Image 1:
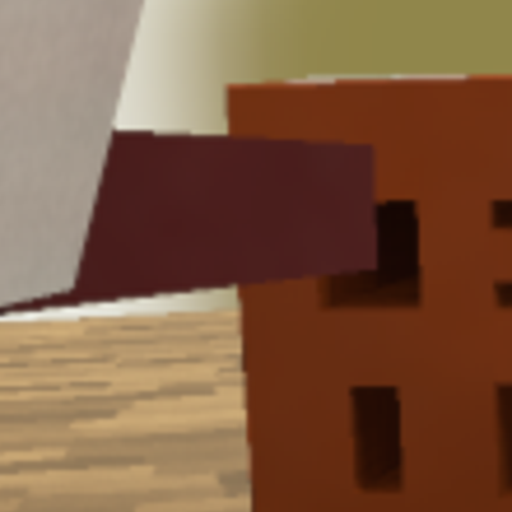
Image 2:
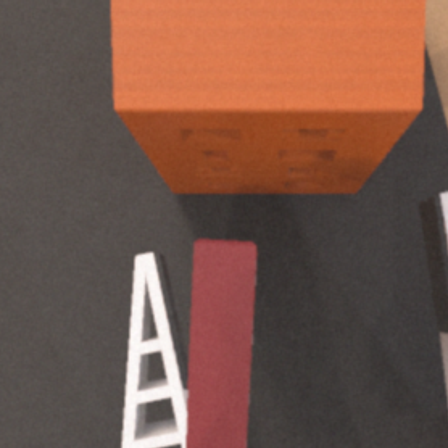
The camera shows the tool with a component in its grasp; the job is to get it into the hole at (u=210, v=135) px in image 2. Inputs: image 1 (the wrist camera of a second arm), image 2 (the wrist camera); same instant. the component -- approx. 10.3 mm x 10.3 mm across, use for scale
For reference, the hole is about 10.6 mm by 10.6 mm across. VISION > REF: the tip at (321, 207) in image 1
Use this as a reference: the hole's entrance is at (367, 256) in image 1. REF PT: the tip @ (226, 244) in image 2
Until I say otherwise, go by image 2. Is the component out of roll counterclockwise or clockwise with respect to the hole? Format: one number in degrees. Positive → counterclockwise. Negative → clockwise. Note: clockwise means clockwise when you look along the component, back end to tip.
0.0

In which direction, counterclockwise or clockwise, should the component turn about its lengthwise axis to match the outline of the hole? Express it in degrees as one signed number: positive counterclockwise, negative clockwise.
0.0

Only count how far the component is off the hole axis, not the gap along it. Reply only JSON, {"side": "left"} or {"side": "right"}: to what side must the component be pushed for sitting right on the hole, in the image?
{"side": "left"}

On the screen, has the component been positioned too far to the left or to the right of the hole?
It has been positioned too far to the right.

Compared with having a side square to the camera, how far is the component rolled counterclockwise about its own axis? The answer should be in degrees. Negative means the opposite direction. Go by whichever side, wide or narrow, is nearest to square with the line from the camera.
2.6

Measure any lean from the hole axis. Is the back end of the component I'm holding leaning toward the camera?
Yes.

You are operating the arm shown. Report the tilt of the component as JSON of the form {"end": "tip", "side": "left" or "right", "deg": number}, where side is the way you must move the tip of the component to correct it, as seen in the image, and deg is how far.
{"end": "tip", "side": "left", "deg": 3.4}

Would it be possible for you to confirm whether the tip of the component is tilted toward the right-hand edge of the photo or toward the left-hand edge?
It is tilted toward the right-hand edge.

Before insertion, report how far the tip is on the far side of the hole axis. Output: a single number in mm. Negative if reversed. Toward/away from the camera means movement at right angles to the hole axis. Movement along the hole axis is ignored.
-6.2

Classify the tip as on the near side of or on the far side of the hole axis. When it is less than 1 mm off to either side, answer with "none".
Near side
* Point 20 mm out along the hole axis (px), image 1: (288, 280)
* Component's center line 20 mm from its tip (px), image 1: (207, 211)
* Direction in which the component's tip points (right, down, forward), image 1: [0.25, -0.10, 0.96]
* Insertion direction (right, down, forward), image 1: [0.20, -0.16, 0.97]
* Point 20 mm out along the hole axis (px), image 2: (211, 253)
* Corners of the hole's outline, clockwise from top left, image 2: (177, 128), (239, 128), (241, 142), (182, 142)
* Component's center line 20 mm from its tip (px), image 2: (221, 361)
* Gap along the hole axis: 19.0 mm
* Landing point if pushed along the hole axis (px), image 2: (226, 127)
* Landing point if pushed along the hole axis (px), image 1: (393, 193)

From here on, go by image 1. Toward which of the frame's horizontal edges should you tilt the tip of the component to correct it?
Toward the top edge
